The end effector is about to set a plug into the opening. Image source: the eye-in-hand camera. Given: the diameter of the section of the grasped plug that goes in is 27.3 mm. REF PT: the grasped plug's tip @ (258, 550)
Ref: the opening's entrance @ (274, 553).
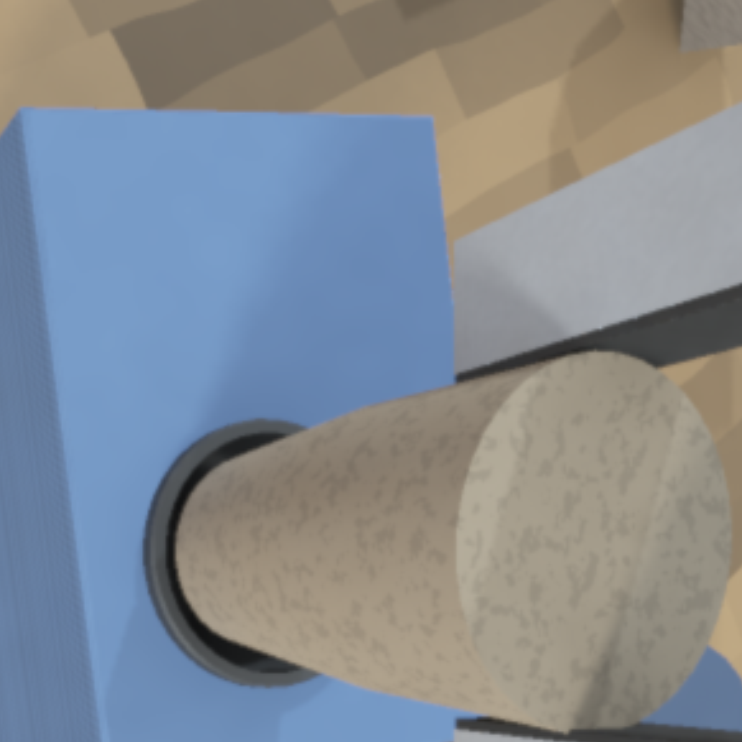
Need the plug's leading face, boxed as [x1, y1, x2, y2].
[176, 455, 334, 644]
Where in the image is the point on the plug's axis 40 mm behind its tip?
(547, 546)
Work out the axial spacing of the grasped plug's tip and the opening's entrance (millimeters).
3.2 mm
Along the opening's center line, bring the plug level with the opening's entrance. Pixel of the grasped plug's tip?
(243, 552)
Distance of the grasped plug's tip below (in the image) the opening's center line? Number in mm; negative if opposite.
-0.6
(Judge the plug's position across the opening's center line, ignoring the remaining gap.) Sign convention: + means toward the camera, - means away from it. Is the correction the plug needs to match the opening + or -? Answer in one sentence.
The correction is -.
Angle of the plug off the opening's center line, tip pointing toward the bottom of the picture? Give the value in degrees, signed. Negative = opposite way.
-4
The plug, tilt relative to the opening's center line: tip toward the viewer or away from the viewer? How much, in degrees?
toward, 3°
